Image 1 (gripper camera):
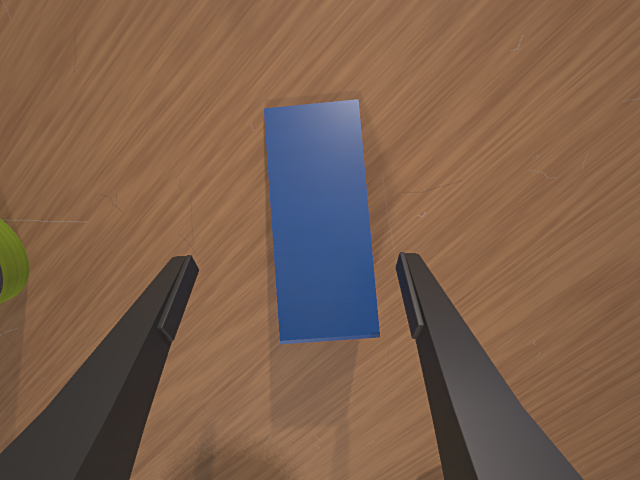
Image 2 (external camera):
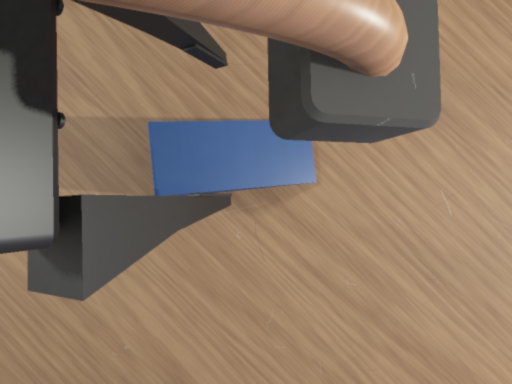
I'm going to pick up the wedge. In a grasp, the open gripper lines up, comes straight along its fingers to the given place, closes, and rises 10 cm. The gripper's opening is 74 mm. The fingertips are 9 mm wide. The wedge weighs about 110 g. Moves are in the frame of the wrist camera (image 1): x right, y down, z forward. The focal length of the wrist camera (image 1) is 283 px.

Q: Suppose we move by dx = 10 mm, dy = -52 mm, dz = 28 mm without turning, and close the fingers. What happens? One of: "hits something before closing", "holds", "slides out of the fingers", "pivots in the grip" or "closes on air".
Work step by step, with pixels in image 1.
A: Open fingertips: (244, 146) and (403, 143)
Their height above the table: 20 mm
Way in: clear.
Between the pads: nothing. They close 7 mm to the side of it.
Answer: closes on air
